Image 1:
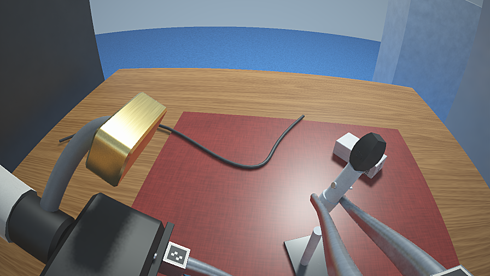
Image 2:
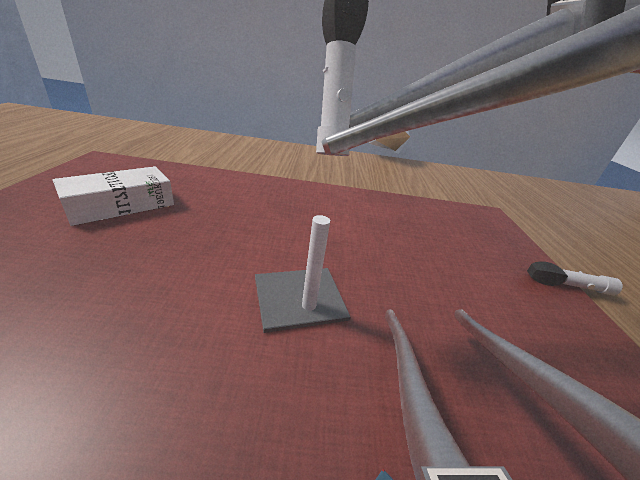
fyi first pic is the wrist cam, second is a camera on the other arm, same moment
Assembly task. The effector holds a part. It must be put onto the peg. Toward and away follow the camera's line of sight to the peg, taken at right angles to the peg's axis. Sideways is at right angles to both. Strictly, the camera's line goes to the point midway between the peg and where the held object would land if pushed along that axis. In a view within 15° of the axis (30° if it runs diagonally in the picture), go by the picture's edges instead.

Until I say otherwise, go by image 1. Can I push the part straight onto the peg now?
Not yet. Swing the part's top 17° left and 11° toward the camera, pivoting on its bottom. Shift the part 3.6 mm right and 2.0 mm away from the camera. Then guide it straight on.
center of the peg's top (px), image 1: x=318, y=230
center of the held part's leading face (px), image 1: x=323, y=205
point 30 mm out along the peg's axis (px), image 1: x=328, y=206
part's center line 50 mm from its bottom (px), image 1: x=369, y=150
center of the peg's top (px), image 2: x=321, y=219
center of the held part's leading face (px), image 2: x=332, y=154
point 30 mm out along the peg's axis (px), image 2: x=330, y=155
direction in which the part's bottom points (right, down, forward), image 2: [-0.08, 0.97, 0.23]
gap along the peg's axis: 31.5 mm
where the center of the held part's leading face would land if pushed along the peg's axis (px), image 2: x=322, y=224
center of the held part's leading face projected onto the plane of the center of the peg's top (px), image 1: x=313, y=231
